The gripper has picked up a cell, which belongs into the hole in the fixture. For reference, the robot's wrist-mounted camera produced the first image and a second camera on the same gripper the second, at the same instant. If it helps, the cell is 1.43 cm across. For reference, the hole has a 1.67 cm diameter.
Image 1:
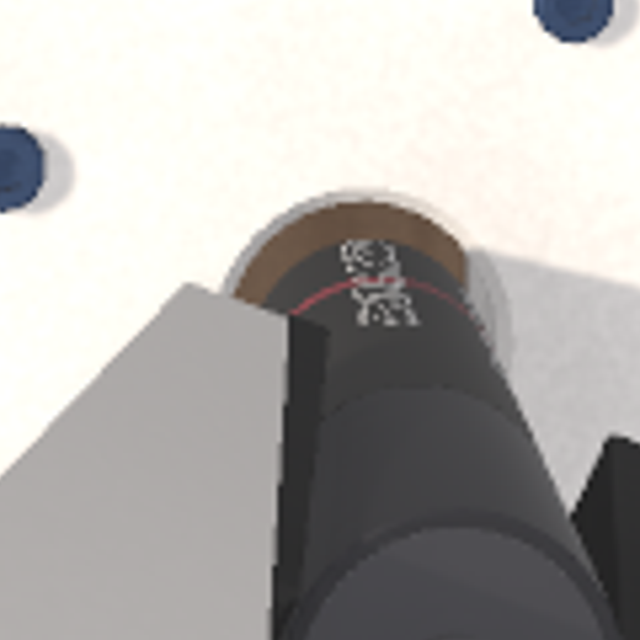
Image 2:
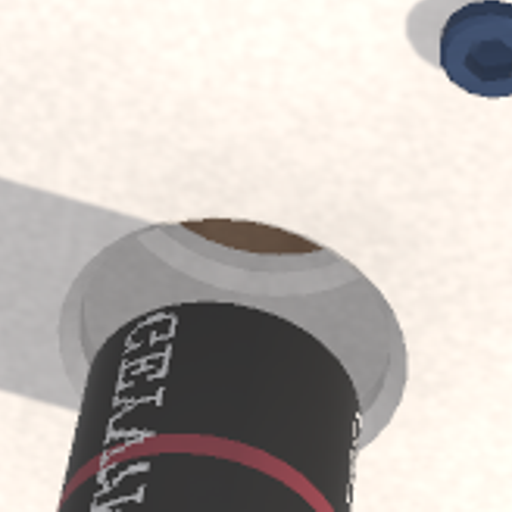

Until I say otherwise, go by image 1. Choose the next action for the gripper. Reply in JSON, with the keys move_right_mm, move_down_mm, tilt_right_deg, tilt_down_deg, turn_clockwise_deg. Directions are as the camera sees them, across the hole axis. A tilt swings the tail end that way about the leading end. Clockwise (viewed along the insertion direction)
{"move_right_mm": 0.0, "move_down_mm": 0.0, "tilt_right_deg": 0, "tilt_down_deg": 0, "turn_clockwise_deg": 0}
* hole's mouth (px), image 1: (361, 344)
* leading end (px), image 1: (366, 361)
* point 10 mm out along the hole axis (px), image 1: (374, 391)
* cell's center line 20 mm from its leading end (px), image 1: (393, 465)
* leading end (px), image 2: (223, 402)
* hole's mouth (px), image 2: (231, 353)
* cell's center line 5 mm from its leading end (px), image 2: (211, 471)
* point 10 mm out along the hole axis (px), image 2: (208, 490)
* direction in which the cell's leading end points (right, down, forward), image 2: [0.15, -0.51, 0.85]
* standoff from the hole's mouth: 3.7 mm
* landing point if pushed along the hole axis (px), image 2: (231, 353)
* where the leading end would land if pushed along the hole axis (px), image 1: (361, 344)
